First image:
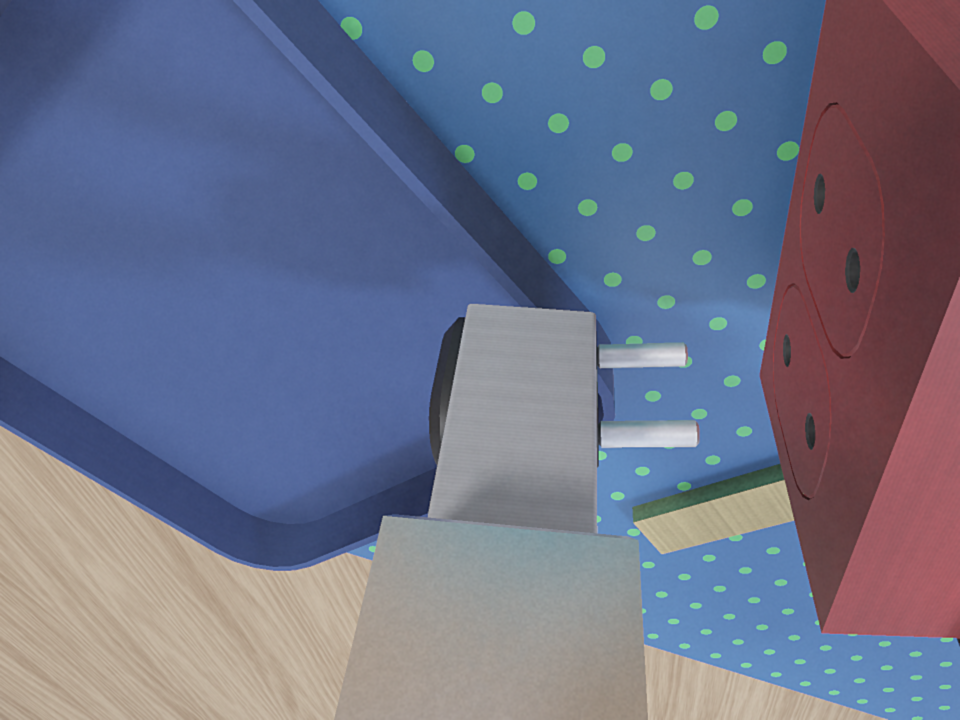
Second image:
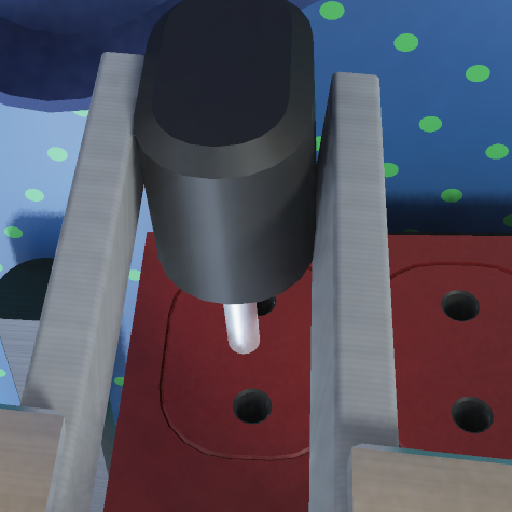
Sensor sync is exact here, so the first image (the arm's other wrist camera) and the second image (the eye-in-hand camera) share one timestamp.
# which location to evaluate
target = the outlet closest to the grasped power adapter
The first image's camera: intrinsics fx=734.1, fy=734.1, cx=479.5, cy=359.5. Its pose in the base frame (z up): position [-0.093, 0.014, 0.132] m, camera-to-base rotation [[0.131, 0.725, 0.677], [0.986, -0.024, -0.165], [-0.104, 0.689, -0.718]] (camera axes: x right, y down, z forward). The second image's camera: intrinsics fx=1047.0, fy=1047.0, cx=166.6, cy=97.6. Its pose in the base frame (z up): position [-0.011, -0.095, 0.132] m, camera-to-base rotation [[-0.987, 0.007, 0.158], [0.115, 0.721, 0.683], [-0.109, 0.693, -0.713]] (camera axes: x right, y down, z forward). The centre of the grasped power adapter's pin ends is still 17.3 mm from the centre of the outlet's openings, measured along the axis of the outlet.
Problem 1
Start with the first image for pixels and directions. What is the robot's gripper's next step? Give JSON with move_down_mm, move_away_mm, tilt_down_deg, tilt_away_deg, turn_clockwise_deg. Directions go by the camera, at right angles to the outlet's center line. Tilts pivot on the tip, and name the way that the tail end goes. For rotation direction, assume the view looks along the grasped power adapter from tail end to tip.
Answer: {"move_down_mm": -0.2, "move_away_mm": 0.1, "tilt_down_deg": 0, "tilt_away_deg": 0, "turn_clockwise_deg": 0}
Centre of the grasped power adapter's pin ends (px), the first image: (692, 391)
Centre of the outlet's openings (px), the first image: (797, 388)
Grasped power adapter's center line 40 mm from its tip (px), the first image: (465, 395)
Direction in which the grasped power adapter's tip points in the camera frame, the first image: [0.99, -0.03, -0.17]
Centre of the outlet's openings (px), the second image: (255, 351)
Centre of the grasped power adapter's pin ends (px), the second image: (248, 285)
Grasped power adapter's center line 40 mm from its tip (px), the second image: (226, 84)
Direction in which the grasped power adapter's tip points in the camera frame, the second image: [0.12, 0.72, 0.68]
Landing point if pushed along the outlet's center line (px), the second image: (254, 352)
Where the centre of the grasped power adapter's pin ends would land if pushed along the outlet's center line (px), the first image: (798, 389)
